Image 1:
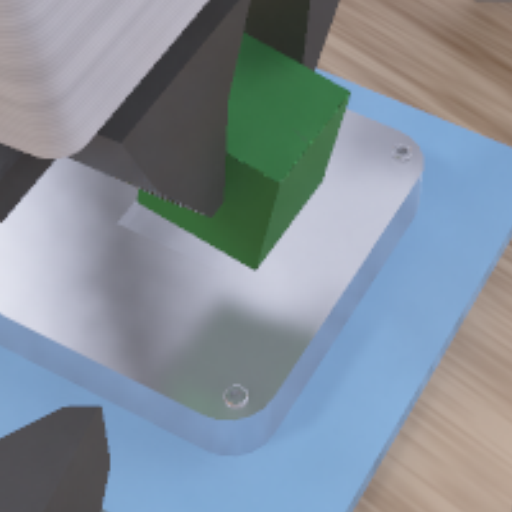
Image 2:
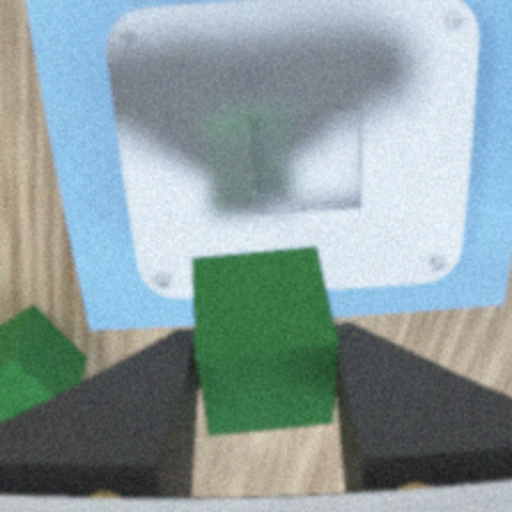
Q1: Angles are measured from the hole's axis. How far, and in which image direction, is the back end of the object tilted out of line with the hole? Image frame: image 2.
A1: 2.5° to the right

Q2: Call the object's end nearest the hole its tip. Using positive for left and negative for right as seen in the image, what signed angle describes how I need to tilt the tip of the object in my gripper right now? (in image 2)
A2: -2.5°

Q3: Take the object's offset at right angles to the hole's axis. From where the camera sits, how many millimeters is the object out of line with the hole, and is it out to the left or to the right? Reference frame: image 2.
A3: 13.0 mm, to the left

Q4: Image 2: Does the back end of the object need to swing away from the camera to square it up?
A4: No

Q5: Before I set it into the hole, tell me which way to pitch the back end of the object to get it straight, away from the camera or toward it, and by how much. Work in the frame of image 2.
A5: Toward the camera by 10.0°

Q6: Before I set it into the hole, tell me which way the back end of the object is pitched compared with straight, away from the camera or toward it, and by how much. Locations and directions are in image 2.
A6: Away from the camera by 10.0°

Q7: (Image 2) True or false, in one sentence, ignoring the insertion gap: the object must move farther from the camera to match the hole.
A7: False, it must not move farther from the camera.
